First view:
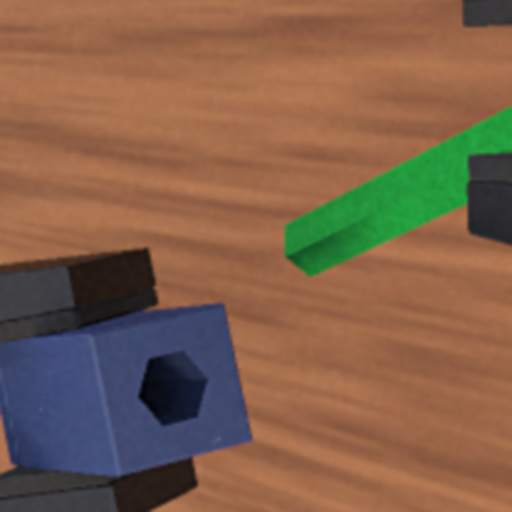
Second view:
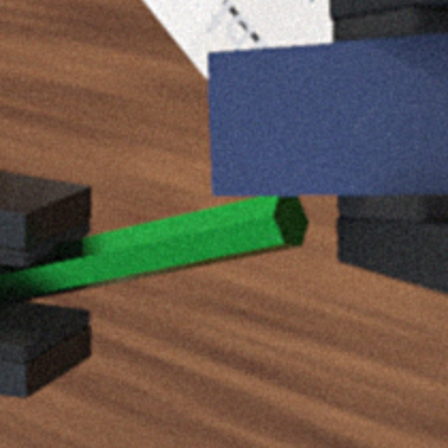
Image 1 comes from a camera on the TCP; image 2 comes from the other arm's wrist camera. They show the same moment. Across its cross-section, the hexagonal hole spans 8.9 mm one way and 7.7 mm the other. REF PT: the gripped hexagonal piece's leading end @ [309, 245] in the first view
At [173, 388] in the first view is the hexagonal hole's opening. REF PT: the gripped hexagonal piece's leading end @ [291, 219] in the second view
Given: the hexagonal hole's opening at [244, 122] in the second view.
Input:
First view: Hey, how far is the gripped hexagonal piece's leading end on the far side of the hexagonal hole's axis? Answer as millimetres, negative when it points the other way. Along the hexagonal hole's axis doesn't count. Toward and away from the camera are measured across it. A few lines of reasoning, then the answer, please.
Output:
The first view: tip at [309, 245], hexagonal hole at [173, 388]
The second view: tip at [291, 219], hexagonal hole at [244, 122]
Let g be the gap along the axis, d the offset away from the first view's camera, and s the offset downward in the first view
s ≈ -14.7 mm
In the first view it looks 15.7 mm out along the axis: 0.43 g + 0.9 d + 0.08 s = 15.7
In the second view it looks -5.4 mm out along the axis: 0.88 g - 0.47 d + 0.06 s = -5.4
Solving: g = 3.9 mm, d = 16.9 mm
So: 16.9
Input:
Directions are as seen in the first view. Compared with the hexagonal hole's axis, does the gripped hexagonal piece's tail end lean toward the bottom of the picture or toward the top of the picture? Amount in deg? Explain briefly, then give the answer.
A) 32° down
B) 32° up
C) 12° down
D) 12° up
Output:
Tip at [309, 245]
30 mm back along its center line: [479, 161]
If it were straight, that would be at [459, 222]
The difference has a component of 60.9 px toward the top of the picture
At about 10.02 px/mm, that's 60.9 / 10.02 = 6.1 mm
Its tail end leans asin(6.1 / 30) = 12° that way, so its tip points toward the bottom of the picture
So: D
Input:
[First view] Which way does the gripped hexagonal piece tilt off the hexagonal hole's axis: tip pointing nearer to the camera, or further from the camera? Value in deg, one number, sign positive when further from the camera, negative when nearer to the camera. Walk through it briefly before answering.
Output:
Tip at [309, 245]
30 mm back along its center line: [479, 161]
If it were straight, that would be at [459, 222]
The difference has a component of 30.7 px further from the camera
At about 8.47 px/mm, that's 30.7 / 8.47 = 3.6 mm
Its tail end leans asin(3.6 / 30) = 7° that way, so its tip points nearer to the camera
So: -7
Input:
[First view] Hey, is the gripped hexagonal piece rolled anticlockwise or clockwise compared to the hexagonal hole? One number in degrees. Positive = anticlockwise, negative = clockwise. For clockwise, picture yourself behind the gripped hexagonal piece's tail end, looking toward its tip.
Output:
11
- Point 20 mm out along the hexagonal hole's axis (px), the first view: [256, 387]
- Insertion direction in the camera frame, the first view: [-0.36, 0.10, 0.93]
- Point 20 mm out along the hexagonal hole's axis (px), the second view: [100, 128]
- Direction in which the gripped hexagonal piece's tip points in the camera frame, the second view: [0.67, -0.19, -0.72]
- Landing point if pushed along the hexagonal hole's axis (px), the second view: [319, 219]
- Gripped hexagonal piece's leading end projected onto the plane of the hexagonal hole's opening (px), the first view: [292, 248]
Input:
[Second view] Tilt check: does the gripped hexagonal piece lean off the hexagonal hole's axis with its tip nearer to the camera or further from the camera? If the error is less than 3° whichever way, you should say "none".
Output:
Nearer
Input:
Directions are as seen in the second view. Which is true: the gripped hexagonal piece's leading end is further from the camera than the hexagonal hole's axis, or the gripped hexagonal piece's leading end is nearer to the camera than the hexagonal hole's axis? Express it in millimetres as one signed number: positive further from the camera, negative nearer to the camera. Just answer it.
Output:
19.0
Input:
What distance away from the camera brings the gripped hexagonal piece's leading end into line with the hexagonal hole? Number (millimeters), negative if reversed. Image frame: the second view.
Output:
-19.0
